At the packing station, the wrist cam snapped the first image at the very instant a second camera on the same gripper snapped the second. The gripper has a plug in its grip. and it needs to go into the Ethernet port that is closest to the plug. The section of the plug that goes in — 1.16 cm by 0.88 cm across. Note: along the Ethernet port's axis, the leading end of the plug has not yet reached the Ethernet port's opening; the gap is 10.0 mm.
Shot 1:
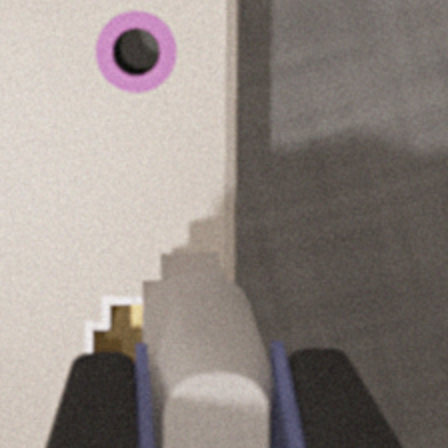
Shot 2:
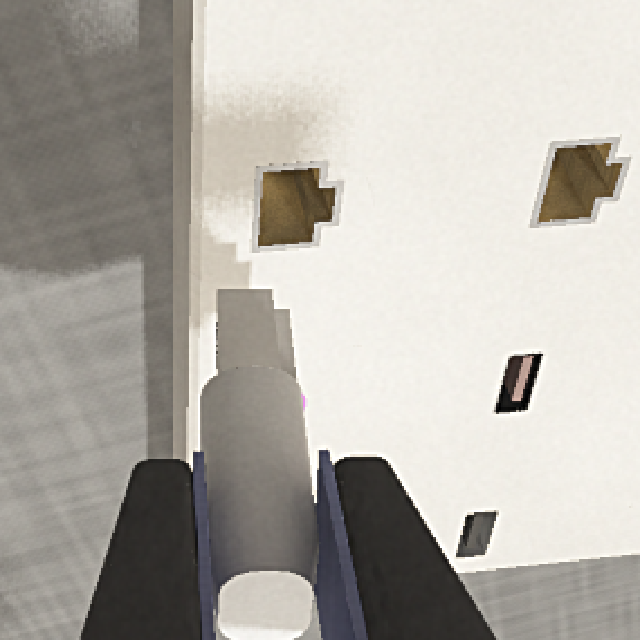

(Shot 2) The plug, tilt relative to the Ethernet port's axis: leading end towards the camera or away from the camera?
Away
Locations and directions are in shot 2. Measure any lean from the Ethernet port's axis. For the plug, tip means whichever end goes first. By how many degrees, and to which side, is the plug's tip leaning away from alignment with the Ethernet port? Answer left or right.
6 degrees, right
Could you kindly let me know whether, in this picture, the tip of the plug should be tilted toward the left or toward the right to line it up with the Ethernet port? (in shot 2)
The tip should be tilted toward the left.
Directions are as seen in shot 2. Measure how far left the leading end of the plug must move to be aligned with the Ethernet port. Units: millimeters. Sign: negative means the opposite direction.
-8.9
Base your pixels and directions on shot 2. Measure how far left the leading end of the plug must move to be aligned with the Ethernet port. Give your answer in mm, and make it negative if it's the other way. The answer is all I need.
-8.9
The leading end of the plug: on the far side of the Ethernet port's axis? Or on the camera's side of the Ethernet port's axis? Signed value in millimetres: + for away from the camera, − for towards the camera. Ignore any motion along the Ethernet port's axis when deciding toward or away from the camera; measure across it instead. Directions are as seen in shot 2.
7.4
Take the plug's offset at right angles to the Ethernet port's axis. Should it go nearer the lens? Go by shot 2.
Yes
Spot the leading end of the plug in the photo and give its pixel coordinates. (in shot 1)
(188, 299)
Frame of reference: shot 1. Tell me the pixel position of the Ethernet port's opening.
(137, 350)
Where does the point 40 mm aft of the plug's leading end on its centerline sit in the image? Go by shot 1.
(213, 427)
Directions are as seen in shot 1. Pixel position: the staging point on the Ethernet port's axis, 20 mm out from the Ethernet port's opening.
(121, 399)
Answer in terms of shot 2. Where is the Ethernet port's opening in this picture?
(288, 207)
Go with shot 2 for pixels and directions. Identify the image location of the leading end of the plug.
(243, 323)
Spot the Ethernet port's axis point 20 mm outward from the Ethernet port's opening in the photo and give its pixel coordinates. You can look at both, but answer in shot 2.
(321, 321)
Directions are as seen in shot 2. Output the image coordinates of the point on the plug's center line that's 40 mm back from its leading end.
(263, 587)
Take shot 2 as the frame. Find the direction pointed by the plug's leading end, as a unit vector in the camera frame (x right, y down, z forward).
[-0.01, -0.70, 0.72]
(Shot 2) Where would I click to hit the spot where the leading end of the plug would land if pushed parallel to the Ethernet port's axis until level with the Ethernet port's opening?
(230, 267)
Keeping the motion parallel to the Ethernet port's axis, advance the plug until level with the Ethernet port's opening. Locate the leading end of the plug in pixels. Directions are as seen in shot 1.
(192, 279)
